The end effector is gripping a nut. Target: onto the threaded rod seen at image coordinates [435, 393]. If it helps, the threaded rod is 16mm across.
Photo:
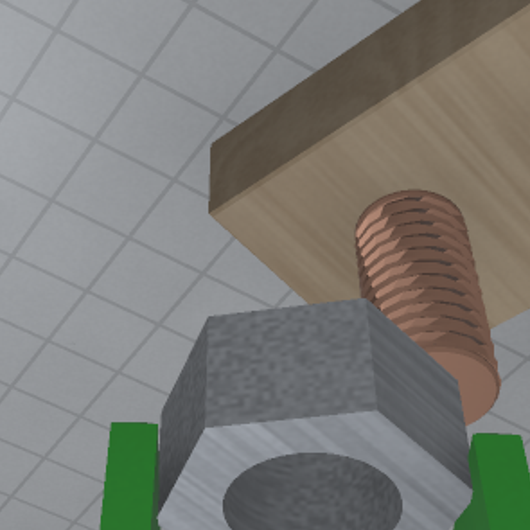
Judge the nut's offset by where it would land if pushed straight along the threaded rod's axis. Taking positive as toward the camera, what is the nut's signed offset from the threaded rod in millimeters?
+24 mm
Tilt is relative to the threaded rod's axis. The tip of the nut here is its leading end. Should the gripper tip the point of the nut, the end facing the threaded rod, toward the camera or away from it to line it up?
Away from it
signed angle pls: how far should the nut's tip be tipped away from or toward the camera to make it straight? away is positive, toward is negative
+1.9°
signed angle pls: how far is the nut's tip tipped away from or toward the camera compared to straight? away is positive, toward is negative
-1.9°
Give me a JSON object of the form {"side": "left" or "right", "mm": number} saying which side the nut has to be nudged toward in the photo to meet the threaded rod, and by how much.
{"side": "right", "mm": 14}
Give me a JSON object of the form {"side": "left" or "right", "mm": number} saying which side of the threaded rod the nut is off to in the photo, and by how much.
{"side": "left", "mm": 14}
